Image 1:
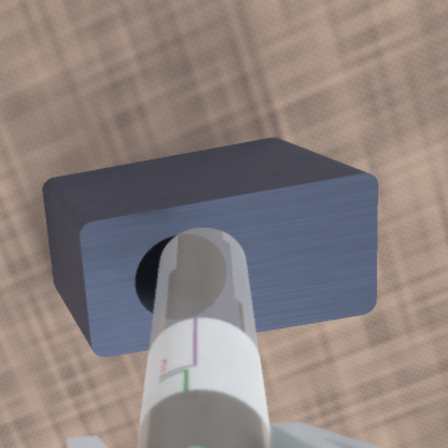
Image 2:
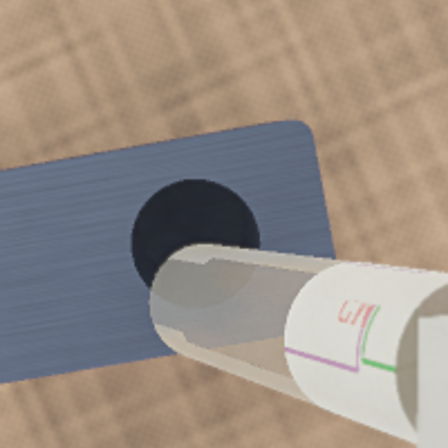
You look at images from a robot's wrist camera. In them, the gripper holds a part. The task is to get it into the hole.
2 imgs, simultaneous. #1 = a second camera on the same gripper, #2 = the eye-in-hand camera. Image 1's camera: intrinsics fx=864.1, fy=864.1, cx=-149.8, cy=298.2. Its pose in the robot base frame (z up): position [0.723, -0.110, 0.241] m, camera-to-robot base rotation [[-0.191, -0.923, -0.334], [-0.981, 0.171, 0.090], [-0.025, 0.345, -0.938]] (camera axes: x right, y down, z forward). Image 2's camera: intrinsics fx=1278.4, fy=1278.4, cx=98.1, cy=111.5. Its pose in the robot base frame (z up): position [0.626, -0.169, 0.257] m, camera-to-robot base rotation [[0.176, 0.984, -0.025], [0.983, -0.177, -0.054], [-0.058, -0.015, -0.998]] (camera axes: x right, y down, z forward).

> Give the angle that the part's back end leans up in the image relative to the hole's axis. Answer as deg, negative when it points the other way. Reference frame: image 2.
2.4
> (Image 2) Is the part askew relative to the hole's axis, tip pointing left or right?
Left
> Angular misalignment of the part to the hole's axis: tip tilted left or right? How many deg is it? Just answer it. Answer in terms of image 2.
Left, 19.0 deg
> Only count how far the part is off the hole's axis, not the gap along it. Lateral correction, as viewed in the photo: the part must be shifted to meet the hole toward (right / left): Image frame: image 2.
Left
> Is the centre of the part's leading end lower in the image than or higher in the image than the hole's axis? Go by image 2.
Lower
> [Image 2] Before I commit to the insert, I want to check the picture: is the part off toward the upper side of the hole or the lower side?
It's off toward the lower side in the picture.
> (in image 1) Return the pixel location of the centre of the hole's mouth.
(180, 277)
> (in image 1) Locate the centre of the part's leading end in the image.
(202, 264)
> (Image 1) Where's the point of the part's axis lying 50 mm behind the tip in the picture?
(202, 364)
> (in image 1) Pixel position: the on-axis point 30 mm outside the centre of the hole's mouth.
(230, 325)
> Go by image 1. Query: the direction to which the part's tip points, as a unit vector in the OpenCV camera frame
[0.35, -0.37, 0.86]
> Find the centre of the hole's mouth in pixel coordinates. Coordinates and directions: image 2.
(195, 243)
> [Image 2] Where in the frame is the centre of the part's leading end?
(201, 300)
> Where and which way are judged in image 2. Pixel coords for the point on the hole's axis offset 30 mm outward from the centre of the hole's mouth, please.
(199, 262)
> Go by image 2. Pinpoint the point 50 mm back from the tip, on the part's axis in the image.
(351, 337)
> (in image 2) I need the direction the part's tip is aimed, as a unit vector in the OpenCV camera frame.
[-0.27, 0.06, 0.96]
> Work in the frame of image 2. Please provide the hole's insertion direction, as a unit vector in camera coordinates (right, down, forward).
[0.06, 0.01, 1.00]
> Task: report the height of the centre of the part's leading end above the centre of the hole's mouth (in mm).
13 mm
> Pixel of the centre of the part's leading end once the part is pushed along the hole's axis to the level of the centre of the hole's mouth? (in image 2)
(199, 289)
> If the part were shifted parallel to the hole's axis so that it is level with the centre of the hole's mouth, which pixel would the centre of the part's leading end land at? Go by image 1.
(181, 246)
